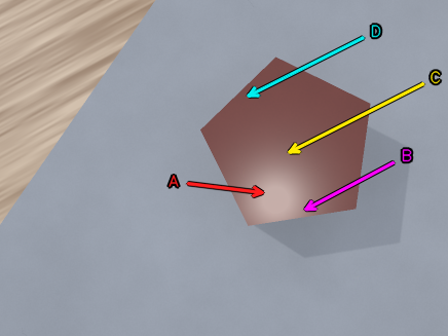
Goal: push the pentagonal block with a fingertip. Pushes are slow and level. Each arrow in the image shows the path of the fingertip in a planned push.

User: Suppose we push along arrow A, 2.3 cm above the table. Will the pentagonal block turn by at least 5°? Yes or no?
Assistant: Yes
